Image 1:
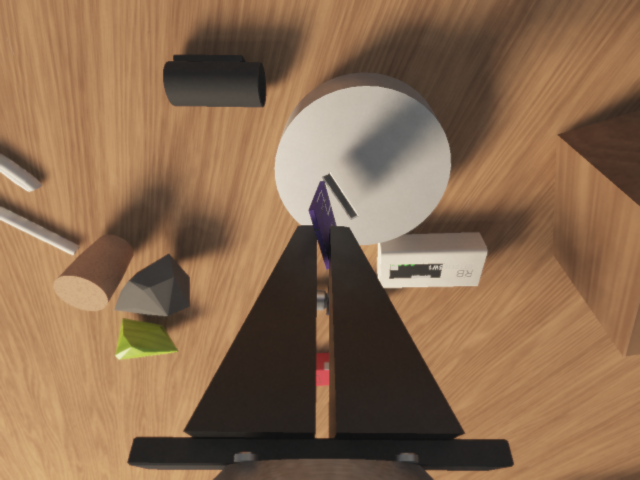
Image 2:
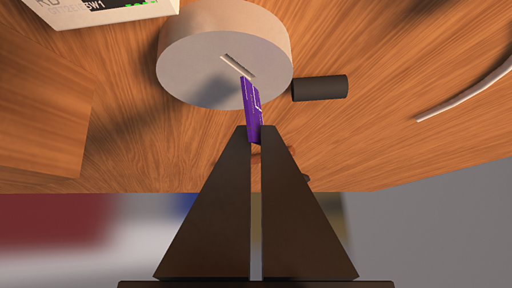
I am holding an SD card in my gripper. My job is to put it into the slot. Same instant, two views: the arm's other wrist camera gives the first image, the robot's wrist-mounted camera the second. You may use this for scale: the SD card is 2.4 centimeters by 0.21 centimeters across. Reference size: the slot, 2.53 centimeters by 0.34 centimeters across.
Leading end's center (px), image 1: [329, 207]
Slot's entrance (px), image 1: [340, 197]
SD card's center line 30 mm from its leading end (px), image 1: [320, 238]
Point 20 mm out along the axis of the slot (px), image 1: [340, 223]
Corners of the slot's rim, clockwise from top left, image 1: [323, 177], [329, 173], [357, 215], [351, 218]
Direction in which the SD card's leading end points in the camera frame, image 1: [0.11, -0.48, 0.87]
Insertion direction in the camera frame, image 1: [0.04, -0.64, 0.77]
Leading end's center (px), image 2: [249, 84]
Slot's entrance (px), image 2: [239, 67]
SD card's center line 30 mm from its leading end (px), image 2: [257, 140]
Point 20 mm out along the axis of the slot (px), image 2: [240, 101]
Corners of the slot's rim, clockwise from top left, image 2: [221, 57], [226, 54], [255, 77], [250, 79]
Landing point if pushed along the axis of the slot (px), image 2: [249, 68]
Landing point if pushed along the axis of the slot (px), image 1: [329, 195]
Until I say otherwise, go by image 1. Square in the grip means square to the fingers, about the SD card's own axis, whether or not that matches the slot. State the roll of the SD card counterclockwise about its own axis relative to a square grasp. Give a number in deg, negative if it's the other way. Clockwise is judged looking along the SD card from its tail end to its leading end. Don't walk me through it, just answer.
+18
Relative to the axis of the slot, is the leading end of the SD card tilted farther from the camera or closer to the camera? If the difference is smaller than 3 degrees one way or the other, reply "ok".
Farther
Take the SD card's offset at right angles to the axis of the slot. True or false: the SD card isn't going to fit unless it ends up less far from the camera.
False
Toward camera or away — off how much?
1 mm toward the camera.
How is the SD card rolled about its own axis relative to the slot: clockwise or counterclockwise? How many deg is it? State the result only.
Clockwise, 16 degrees
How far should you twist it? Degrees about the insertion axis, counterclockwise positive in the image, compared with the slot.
+16
